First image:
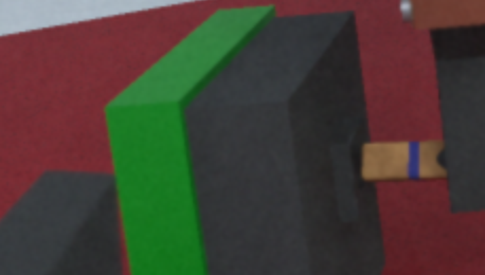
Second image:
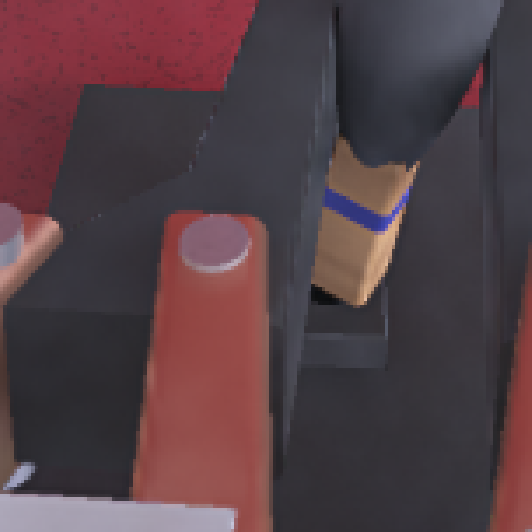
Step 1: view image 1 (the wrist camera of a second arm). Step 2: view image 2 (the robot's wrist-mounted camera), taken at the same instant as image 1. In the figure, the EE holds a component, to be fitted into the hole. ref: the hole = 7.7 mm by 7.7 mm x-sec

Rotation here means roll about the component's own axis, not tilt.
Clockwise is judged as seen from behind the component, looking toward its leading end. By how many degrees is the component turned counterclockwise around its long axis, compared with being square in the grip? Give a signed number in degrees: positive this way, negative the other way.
-21
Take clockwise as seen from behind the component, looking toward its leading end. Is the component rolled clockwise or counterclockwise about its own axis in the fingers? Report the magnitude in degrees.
21 degrees clockwise
